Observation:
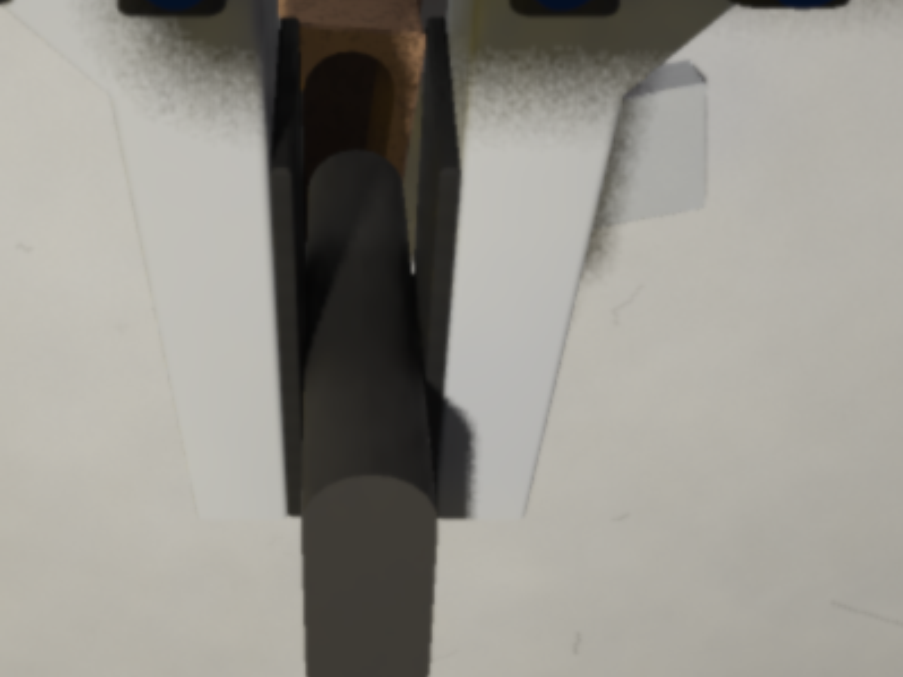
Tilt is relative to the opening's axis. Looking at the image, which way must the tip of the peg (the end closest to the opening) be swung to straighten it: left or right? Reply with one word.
left
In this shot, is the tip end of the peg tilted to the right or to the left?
It's tilted to the right.
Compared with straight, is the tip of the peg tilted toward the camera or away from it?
The tip is tilted 3.6° away from the camera.
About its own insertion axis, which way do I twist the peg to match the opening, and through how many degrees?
Clockwise, through 6.5 degrees.
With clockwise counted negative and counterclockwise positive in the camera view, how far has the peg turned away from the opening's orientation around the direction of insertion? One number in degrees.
+6.5°
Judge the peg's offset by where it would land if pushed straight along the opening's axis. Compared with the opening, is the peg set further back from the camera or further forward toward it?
Further back
